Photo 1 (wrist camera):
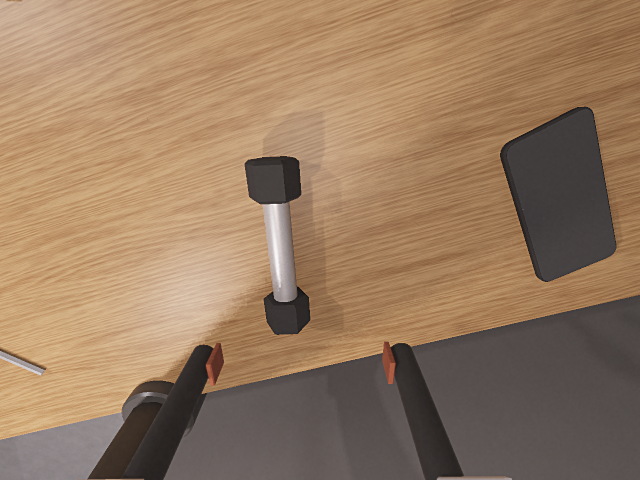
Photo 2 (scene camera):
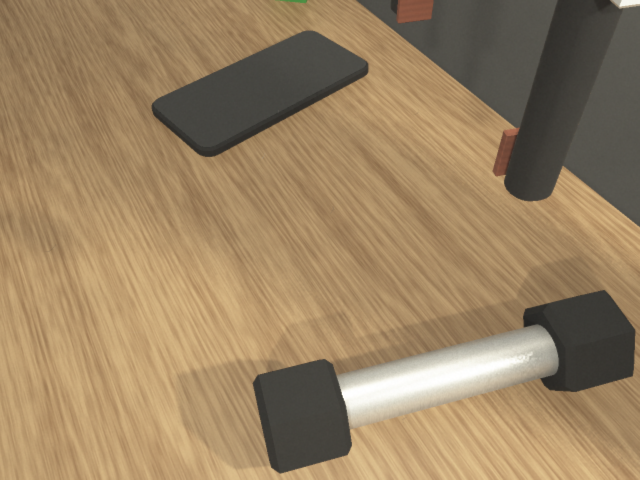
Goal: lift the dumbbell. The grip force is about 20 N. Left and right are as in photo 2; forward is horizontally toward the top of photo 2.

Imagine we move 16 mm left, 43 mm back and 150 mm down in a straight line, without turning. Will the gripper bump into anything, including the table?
No
